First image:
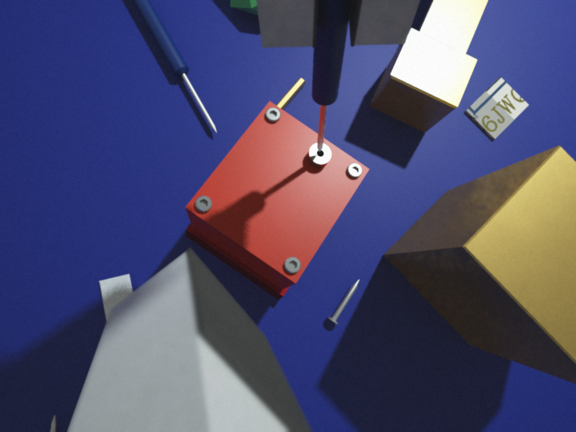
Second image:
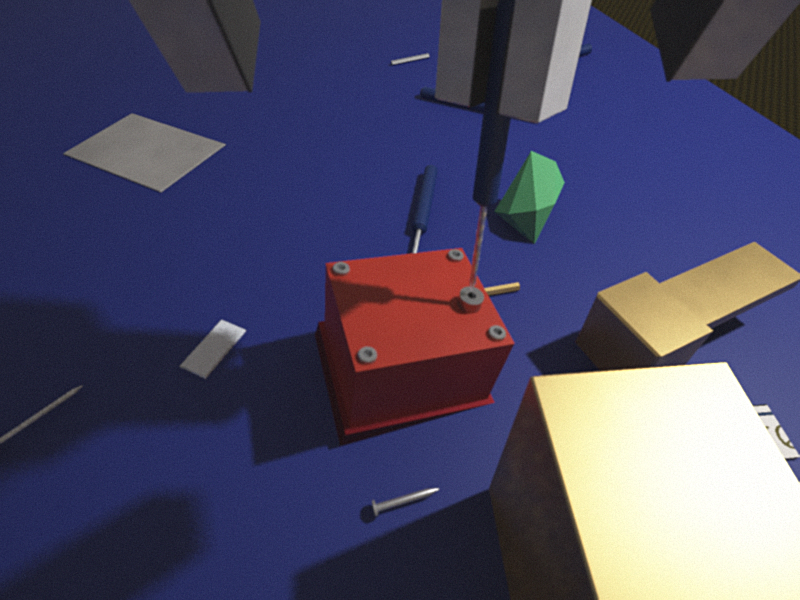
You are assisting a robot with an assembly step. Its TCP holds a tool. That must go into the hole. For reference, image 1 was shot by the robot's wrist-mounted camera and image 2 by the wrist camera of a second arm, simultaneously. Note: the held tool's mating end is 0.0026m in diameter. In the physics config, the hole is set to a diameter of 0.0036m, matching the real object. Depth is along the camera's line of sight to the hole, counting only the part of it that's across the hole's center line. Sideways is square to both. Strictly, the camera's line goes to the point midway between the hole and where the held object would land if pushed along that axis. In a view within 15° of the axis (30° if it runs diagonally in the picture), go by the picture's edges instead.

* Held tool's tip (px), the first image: (319, 151)
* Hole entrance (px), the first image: (320, 153)
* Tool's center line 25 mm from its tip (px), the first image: (322, 119)
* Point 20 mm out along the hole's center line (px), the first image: (332, 133)
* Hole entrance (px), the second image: (471, 295)
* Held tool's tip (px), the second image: (471, 291)
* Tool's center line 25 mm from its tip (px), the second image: (479, 236)
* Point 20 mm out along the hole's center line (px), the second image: (484, 259)
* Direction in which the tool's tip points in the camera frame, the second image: [-0.03, 0.80, 0.60]
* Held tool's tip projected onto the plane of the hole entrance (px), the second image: (470, 294)
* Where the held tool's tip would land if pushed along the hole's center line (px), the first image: (318, 153)
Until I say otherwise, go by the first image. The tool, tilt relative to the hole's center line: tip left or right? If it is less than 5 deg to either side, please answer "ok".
Right
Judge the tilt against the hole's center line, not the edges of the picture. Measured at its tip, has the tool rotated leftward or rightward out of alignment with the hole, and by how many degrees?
Rightward, 12°
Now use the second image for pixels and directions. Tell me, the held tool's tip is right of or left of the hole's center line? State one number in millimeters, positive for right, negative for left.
-0.8
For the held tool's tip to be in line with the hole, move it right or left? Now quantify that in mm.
0.8 mm right
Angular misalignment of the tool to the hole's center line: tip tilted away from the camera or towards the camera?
Towards
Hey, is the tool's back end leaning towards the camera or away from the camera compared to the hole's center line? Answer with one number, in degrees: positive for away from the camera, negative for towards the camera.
8
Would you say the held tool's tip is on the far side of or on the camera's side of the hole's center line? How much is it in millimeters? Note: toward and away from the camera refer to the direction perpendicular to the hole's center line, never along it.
0.3 mm to the far side
